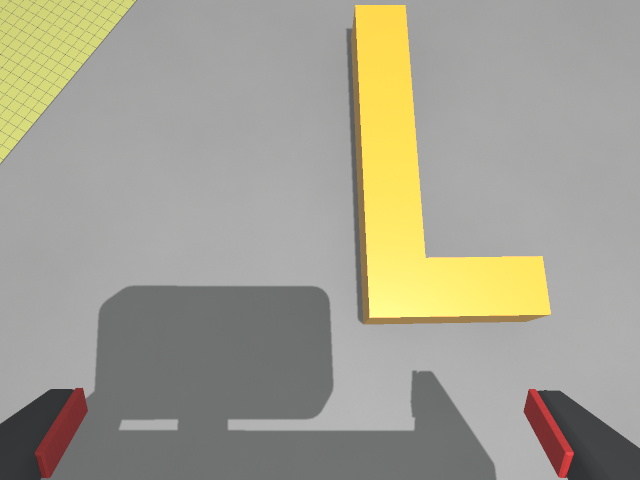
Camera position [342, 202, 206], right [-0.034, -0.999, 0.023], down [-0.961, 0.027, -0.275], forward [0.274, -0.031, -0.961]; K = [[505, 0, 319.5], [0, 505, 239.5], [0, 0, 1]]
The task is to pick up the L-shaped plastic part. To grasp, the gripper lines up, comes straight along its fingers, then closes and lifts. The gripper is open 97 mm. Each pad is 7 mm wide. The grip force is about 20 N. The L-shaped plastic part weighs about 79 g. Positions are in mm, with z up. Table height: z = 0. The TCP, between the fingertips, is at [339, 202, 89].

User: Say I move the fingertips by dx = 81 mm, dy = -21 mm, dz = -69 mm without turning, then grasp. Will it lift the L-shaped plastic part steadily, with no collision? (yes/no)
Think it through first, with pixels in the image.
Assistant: Open fingertips: [232, 176] and [475, 179]
Their height above the table: 20 mm
Way in: clear.
The fingers overlap it by 5 mm from their tips.
Width at the pads: 21 mm
Once gripped, the pads press on it head-on.
Weight: about 79 g
Center of mass: [406, 189]
The pads can hold that.
Answer: yes

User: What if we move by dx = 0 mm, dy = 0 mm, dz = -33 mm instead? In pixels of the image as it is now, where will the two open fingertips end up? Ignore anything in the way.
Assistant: [137, 395] and [479, 396]
